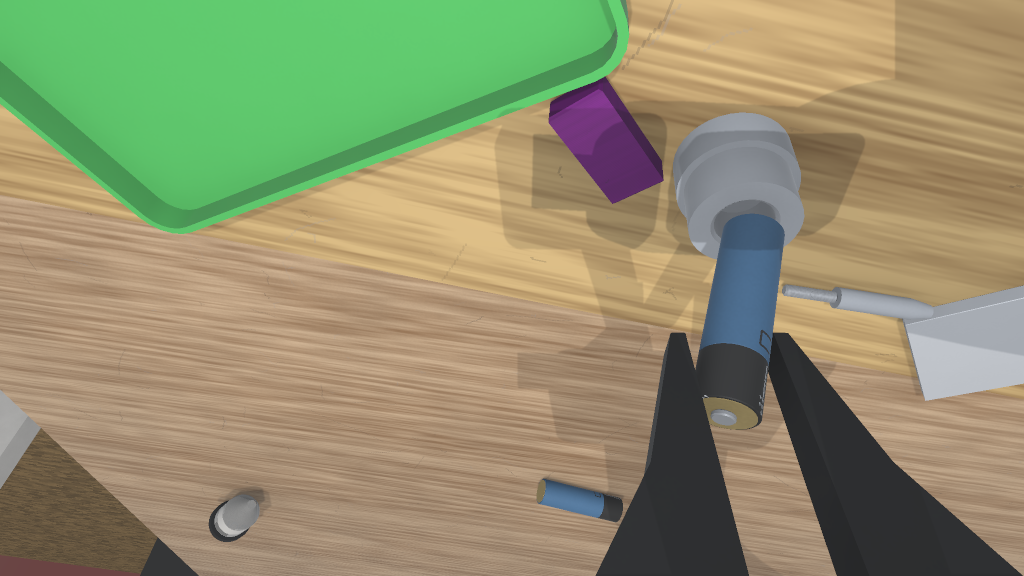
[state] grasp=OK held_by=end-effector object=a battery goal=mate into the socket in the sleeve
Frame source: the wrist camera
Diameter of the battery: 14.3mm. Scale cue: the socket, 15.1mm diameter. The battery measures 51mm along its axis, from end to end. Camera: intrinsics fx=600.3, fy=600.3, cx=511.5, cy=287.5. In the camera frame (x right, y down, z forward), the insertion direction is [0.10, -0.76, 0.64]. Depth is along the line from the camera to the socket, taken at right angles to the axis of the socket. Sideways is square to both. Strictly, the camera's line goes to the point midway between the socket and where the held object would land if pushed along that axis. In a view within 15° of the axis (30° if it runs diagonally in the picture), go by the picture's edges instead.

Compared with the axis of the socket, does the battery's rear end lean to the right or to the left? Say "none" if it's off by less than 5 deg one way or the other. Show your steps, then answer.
Leading end at [753, 232]
50 mm back along its center line: [724, 414]
If it were straight, that would be at [795, 413]
The difference has a component of 70.4 px to the left
At about 5.38 px/mm, that's 70.4 / 5.38 = 13.1 mm
Its rear end leans asin(13.1 / 50) = 15° that way, so its leading end points to the right
So: left
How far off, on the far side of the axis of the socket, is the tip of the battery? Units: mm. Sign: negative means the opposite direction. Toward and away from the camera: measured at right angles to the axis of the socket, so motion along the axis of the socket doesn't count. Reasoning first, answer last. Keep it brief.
Leading end at [753, 232], socket at [744, 224]
Gap along the axis ≈ 6.3 mm
Pushed straight in, it lands at [749, 215]
Its miss has a component of 8.1 px nearer to the camera
Scale that way ≈ 2.78 px/mm
Offset = 8.1 / 2.78 = 2.9 mm
So: -2.9
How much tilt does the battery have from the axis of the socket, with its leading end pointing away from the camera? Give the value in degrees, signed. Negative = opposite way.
0
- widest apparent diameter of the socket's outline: 63 px
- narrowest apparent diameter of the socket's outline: 41 px
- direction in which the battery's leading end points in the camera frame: [0.33, -0.79, 0.52]
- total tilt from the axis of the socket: 15 deg
